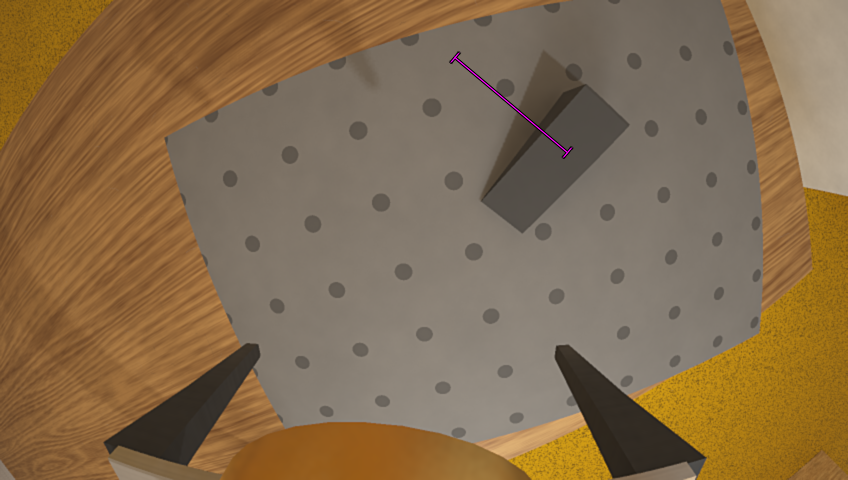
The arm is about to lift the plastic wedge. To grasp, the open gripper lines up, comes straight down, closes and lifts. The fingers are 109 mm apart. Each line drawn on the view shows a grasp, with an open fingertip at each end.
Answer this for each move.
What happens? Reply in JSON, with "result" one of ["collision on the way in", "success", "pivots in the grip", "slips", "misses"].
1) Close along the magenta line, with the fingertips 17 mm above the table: {"result": "collision on the way in"}
